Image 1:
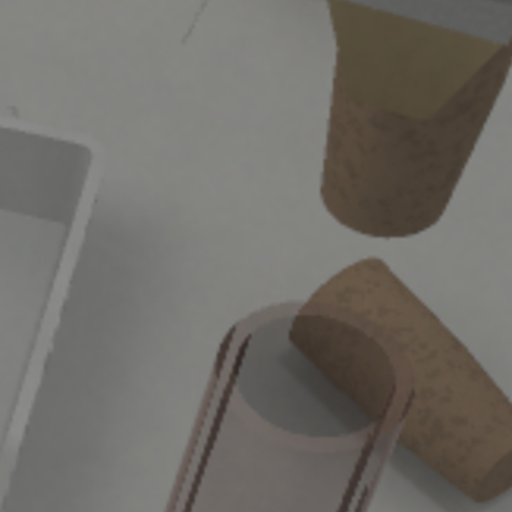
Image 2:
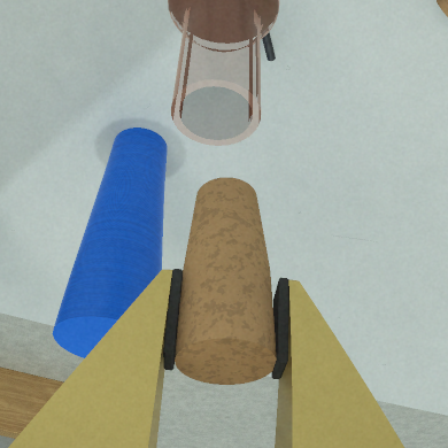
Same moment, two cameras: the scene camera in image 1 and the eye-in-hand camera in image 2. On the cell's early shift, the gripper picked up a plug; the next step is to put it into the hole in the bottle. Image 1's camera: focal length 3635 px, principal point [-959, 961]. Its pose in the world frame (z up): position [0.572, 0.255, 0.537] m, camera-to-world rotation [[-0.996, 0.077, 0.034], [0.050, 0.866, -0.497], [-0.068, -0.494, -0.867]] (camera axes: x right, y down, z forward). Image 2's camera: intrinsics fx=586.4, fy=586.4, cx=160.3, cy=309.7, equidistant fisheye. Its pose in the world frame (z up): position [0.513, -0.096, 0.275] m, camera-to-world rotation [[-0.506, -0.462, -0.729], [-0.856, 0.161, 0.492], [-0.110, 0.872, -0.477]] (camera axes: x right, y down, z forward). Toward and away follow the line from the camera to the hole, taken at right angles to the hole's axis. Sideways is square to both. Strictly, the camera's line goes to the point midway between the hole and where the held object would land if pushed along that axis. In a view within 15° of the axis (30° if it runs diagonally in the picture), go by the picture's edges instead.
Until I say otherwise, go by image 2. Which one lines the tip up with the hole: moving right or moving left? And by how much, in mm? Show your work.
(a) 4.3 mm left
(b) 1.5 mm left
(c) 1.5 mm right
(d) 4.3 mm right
Tip at [226, 198], hole at [215, 114]
Gap along the axis ≈ 30.9 mm
Pushed straight in, it lands at [231, 115]
Its miss has a component of 15.2 px right
Scale that way ≈ 3.56 px/mm
Offset = 15.2 / 3.56 = 4.3 mm
Answer: a
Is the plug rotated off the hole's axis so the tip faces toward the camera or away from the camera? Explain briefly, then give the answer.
If it were straight, the plug would be seen about 50° from end-on
It's seen about 47° from end-on
Its rear end leans 50 - 47 = 3° toward the camera, so its tip points away from the camera
Answer: away
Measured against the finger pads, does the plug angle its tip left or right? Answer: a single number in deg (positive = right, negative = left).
-2
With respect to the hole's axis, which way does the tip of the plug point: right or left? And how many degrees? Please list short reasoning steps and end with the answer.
Tip at [226, 198]
30 mm back along its center line: [226, 299]
If it were straight, that would be at [220, 303]
The difference has a component of 6.0 px right
At about 4.57 px/mm, that's 6.0 / 4.57 = 1.3 mm
Its rear end leans asin(1.3 / 30) = 2° that way, so its tip points left
Answer: left, 2°
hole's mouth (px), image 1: [314, 375]
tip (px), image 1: [383, 194]
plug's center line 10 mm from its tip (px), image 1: [400, 135]
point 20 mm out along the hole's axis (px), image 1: [351, 275]
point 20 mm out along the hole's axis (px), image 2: [211, 165]
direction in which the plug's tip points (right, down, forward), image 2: [0.07, -0.85, 0.53]
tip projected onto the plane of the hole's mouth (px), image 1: [324, 352]
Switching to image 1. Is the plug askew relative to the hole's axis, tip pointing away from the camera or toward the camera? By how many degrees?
toward, 3°
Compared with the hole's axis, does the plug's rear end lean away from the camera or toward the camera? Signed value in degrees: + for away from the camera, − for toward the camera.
3
